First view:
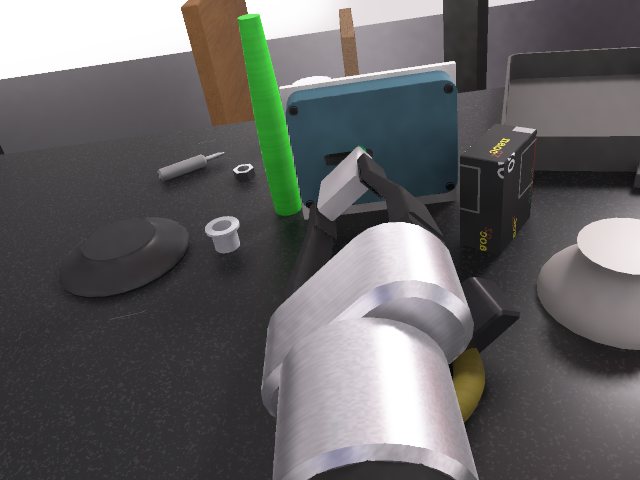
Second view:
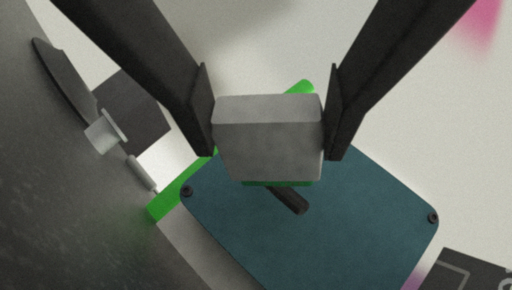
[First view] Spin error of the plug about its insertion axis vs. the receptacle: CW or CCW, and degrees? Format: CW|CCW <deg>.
CCW 41
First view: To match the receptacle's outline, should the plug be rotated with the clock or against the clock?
with
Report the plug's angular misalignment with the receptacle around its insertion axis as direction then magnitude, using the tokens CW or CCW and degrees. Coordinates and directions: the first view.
CCW 41
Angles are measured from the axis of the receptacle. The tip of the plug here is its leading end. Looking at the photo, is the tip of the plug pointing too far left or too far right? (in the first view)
It's pointing too far right.
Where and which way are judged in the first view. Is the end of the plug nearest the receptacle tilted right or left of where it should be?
right
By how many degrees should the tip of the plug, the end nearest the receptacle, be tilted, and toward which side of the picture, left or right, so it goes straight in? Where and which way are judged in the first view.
5° to the left
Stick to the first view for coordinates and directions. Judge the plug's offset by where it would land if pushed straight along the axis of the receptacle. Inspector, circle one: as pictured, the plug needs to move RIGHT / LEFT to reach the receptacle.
Right
